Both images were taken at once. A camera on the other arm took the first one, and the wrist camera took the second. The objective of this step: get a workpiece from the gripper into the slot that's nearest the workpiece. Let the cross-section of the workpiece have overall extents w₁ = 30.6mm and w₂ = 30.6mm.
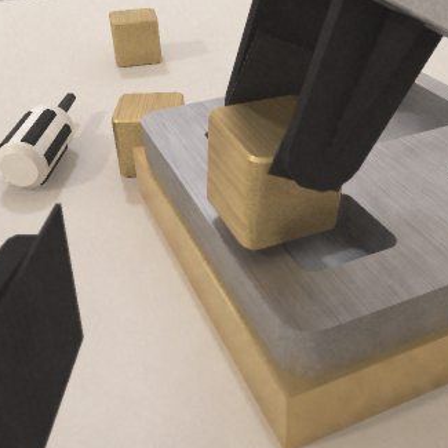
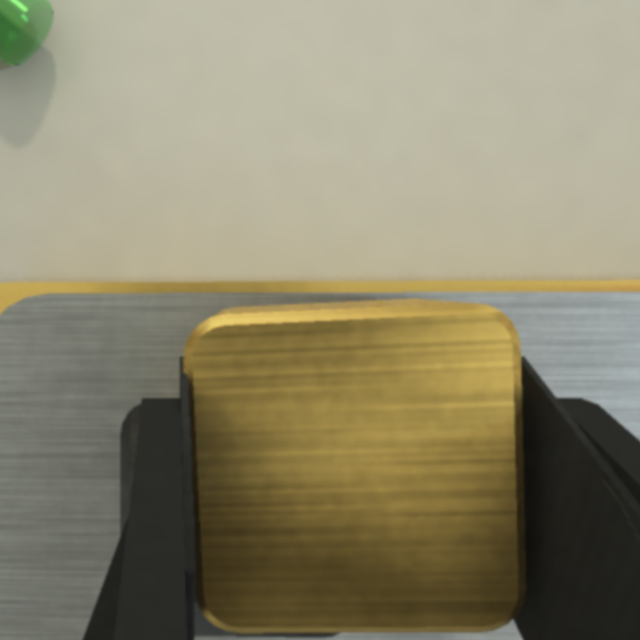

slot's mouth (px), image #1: [327, 228]
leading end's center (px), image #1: [269, 211]
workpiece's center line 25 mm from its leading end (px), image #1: [276, 138]
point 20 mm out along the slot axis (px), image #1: [330, 170]
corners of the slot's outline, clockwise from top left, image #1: [256, 215], [344, 190], [403, 243], [305, 275]
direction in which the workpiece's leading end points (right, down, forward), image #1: [-0.06, 0.82, 0.57]
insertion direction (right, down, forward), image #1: [0.03, 0.84, 0.54]
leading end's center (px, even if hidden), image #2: [327, 422]
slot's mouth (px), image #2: [238, 518]
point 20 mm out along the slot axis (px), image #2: [245, 560]
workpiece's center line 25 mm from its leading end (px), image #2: [348, 464]
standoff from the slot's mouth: 3.3 mm
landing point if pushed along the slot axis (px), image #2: [324, 419]
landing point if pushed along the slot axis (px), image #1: [269, 220]
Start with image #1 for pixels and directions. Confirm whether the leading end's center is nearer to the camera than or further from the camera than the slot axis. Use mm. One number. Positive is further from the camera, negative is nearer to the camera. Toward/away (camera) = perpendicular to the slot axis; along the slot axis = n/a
3.5
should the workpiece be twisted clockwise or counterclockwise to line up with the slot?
clockwise
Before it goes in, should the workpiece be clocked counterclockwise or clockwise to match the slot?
clockwise
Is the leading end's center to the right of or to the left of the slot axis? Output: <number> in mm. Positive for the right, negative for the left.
-17.1
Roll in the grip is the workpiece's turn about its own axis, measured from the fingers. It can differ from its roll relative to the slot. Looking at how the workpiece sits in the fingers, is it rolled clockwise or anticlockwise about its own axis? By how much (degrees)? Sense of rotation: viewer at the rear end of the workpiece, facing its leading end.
anticlockwise, 3 degrees
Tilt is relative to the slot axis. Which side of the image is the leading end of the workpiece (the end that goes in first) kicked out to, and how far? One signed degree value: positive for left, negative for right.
5°
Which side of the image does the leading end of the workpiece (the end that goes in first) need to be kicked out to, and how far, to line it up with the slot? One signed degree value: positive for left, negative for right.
-5°
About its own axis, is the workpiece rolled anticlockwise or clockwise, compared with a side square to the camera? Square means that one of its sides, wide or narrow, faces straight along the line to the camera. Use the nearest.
anticlockwise
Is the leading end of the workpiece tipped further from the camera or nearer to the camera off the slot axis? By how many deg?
further, 2 degrees
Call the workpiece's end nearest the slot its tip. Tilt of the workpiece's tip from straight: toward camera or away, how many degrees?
Away, 2°
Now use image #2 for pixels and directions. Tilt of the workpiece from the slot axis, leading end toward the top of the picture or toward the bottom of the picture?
up
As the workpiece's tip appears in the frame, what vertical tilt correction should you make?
Tip tilted down
